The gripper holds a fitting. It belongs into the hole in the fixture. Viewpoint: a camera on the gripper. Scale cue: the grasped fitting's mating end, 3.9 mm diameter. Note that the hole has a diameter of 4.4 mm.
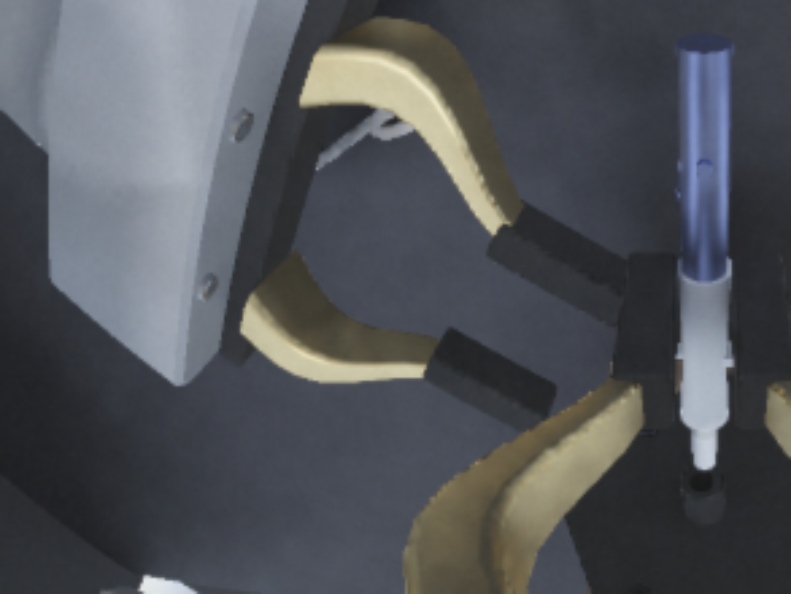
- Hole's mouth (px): (701, 481)
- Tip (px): (704, 461)
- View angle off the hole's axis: 29°
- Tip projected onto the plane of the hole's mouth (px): (705, 470)

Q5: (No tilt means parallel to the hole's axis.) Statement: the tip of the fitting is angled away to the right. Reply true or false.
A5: false

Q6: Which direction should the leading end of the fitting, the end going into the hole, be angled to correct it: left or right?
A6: right

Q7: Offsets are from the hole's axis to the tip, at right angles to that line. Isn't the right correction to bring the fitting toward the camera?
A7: Yes

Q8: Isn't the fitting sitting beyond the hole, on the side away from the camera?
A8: Yes

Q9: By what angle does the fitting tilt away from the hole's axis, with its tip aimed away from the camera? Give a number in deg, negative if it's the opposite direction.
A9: -5
